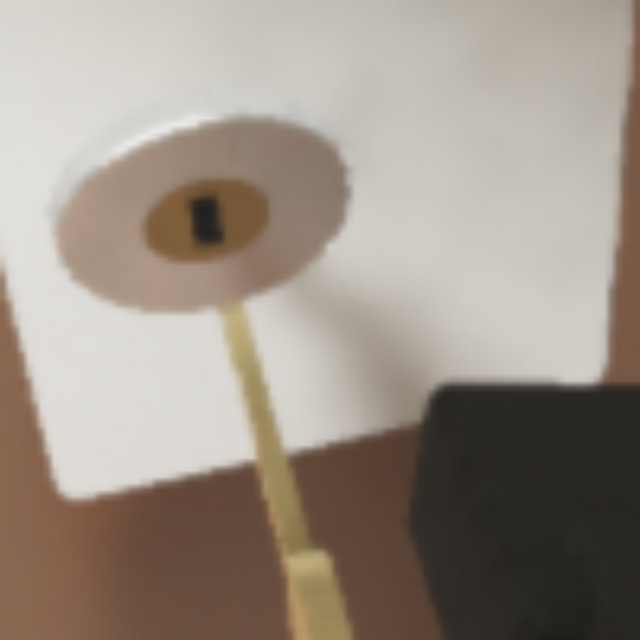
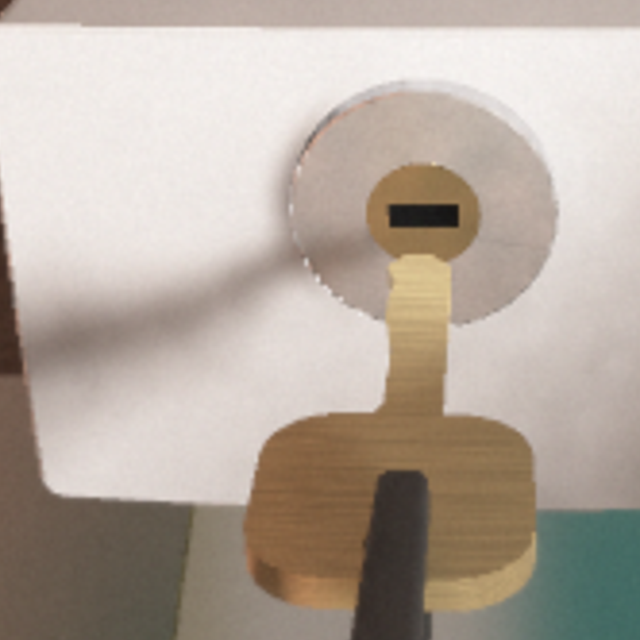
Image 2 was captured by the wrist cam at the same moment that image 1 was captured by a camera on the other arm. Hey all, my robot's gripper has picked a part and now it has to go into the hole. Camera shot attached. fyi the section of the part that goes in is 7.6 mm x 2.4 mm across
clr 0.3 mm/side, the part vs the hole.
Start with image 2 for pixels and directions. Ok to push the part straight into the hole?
Yes. It's lined up and straight, so guide it straight in.
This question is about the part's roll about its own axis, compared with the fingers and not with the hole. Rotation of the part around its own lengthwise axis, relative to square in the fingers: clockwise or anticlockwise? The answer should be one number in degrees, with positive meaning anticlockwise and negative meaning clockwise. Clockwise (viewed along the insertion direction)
0
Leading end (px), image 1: (230, 310)
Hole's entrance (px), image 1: (206, 221)
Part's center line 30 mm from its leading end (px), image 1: (299, 565)
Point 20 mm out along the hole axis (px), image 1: (248, 375)
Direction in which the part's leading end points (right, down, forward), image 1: [-0.19, -0.72, 0.66]
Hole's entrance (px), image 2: (423, 215)
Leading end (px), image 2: (418, 263)
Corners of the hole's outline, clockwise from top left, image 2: (388, 203), (458, 203), (458, 227), (388, 226)
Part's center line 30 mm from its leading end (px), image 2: (403, 411)
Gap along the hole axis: 11.9 mm
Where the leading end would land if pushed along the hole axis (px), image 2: (423, 215)
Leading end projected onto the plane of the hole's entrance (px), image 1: (206, 221)
